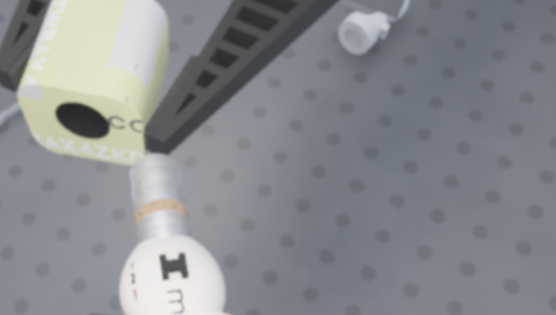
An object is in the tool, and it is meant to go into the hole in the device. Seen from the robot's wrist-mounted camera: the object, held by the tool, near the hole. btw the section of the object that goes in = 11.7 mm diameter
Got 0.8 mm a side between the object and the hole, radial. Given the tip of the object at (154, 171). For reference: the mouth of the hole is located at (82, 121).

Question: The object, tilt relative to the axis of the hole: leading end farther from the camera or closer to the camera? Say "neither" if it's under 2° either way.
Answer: farther

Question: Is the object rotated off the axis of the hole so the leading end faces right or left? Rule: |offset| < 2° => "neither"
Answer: left

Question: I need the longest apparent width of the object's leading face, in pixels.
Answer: 48 px

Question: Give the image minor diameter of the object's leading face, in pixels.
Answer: 34 px

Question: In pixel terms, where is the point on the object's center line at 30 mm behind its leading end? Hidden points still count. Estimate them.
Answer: (171, 280)

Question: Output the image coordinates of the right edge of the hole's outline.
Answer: (110, 130)

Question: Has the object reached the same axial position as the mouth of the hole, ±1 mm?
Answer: no

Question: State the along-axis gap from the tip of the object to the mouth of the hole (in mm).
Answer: 10.2 mm

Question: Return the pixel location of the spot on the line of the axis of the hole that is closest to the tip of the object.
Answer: (71, 156)

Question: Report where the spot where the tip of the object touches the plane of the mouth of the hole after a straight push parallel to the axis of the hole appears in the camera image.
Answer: (163, 135)

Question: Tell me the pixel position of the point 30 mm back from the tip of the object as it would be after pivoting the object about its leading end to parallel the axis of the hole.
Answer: (126, 290)
